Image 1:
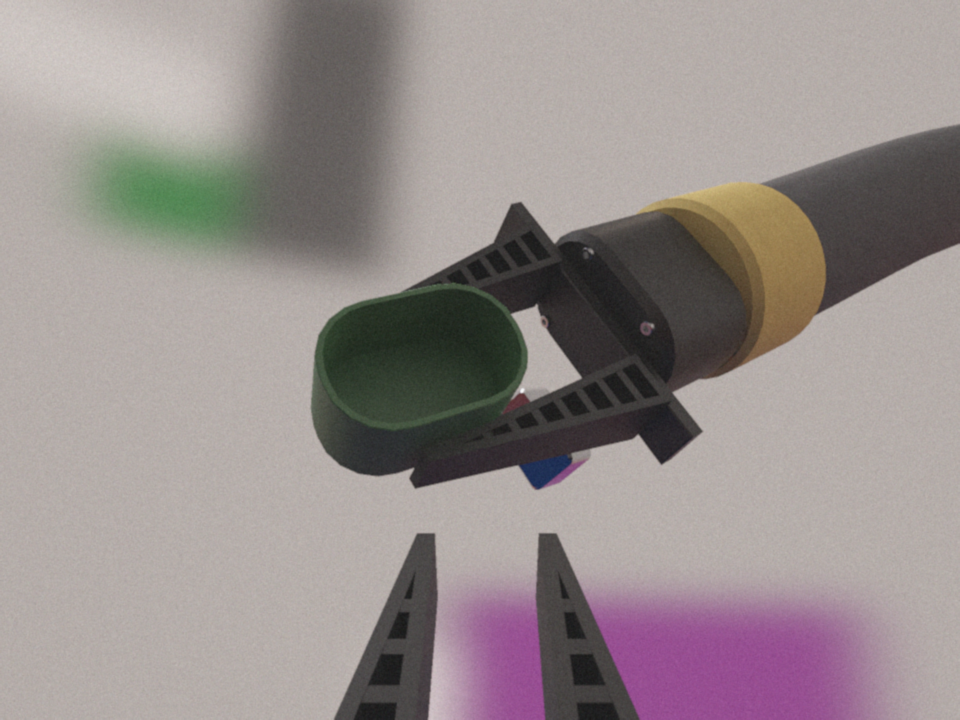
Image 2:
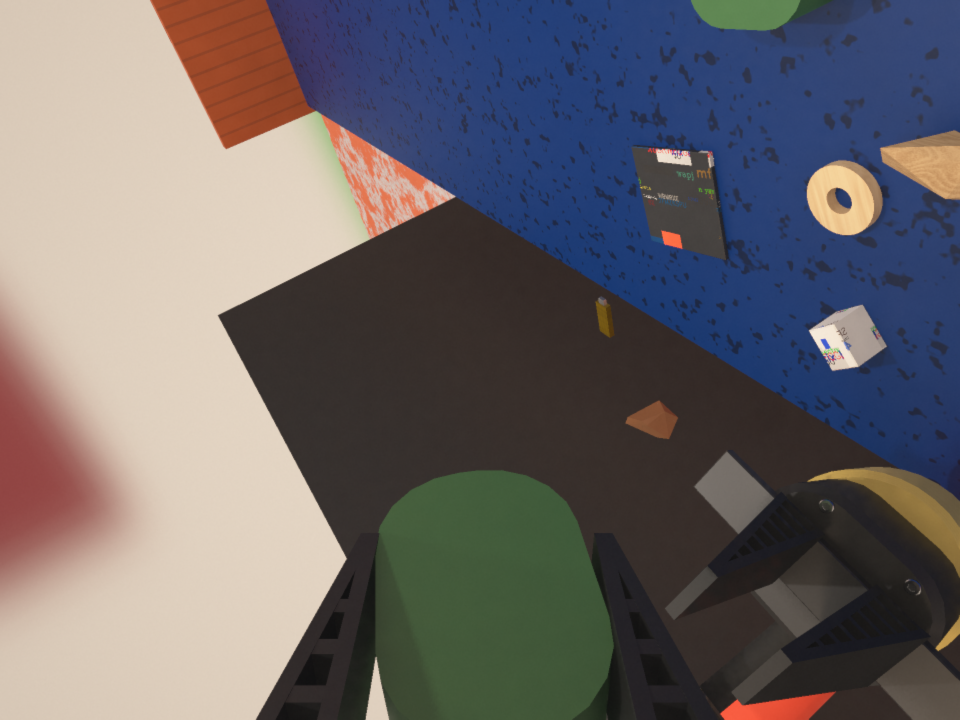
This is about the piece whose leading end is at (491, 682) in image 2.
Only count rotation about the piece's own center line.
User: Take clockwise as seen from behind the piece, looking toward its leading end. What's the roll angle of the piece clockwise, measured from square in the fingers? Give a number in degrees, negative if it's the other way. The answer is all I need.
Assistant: -7.9

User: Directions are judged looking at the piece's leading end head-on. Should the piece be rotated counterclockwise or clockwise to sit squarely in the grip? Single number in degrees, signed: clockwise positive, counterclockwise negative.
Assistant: -7.9

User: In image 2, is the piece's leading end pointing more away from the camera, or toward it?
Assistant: Away

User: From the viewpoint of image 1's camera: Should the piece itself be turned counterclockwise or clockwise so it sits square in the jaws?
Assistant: Counterclockwise

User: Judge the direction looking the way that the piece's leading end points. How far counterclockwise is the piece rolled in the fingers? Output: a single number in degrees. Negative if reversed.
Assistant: 7.9
